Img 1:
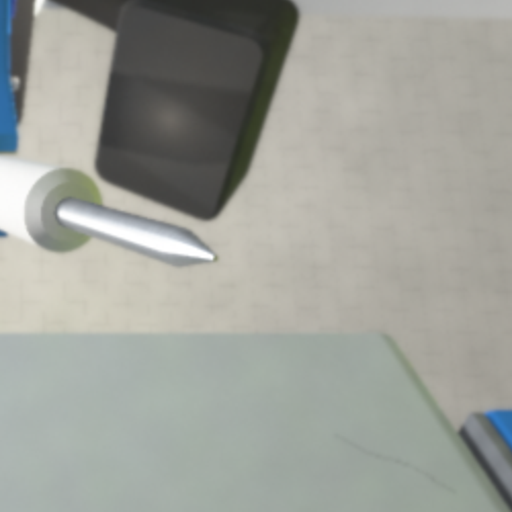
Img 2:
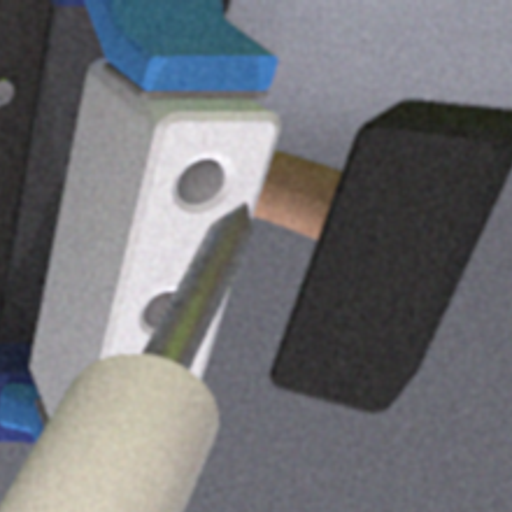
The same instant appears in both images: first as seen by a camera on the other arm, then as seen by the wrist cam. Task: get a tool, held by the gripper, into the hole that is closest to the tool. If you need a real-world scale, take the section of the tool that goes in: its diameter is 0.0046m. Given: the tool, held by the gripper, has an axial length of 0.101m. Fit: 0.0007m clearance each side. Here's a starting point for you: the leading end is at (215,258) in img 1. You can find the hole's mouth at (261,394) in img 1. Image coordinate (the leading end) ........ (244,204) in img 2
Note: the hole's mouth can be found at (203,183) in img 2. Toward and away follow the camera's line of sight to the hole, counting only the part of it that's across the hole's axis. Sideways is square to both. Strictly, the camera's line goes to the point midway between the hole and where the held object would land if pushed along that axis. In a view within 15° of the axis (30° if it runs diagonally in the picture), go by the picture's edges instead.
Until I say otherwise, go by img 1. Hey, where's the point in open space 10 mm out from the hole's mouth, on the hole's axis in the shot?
(224,313)
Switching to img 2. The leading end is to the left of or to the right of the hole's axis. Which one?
Left
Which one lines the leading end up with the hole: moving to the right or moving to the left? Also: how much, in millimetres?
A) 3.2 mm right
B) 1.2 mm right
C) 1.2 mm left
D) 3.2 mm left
A
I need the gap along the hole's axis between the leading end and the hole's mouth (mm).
22.1 mm
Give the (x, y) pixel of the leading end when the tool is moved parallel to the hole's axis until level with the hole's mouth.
(186,155)
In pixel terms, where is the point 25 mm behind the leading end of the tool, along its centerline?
(183,326)
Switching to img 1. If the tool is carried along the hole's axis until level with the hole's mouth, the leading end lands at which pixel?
(293,418)
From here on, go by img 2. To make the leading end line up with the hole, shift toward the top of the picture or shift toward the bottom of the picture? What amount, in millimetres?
Down, 3.5 mm
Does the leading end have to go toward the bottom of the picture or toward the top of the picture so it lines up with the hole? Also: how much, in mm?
Down, 3.5 mm
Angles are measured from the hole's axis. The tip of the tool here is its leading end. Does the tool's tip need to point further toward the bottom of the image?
Yes
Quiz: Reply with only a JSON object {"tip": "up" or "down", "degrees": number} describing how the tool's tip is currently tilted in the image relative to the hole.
{"tip": "up", "degrees": 14}
